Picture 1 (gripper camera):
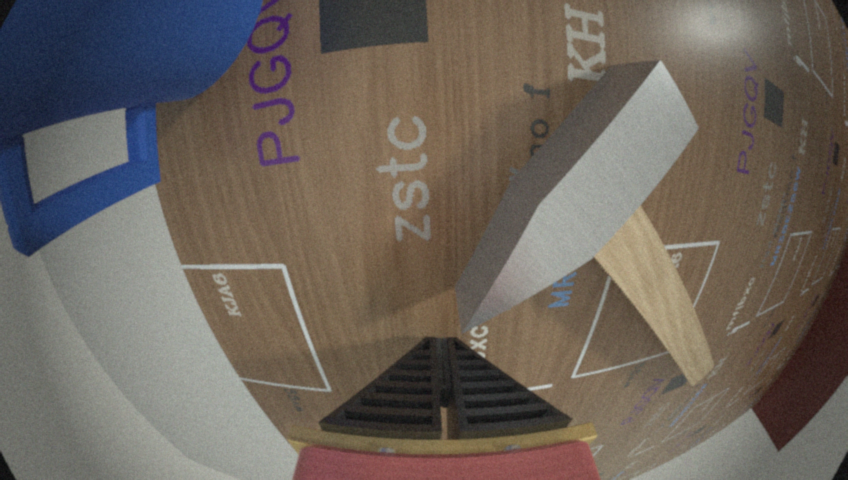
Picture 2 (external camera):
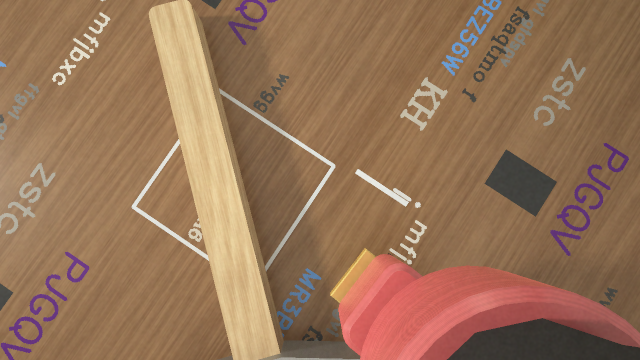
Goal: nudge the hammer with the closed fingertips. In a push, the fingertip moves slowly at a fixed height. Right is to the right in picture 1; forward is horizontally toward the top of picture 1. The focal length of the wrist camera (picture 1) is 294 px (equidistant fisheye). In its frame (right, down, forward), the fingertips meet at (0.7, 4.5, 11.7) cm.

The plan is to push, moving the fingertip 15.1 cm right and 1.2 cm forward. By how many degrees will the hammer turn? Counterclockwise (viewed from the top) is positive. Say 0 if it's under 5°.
21

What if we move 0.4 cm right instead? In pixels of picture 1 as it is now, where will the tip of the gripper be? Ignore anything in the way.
(449, 347)

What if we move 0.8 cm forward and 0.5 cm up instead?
(441, 343)
